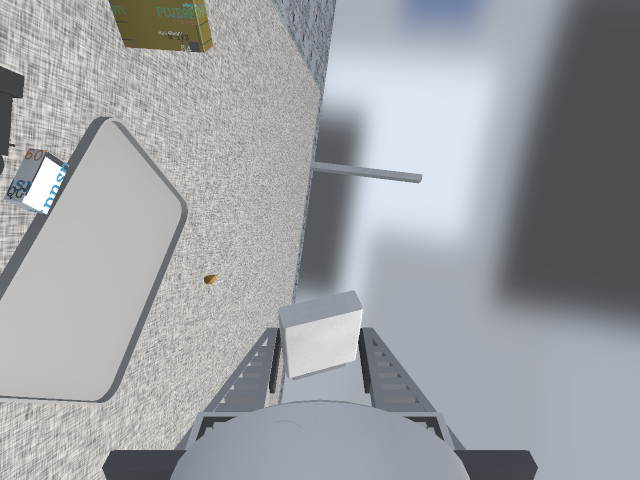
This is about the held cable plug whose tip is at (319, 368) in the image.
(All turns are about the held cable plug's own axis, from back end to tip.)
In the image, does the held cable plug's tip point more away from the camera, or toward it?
away

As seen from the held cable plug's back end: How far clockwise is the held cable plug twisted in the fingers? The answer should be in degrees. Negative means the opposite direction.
-16.6
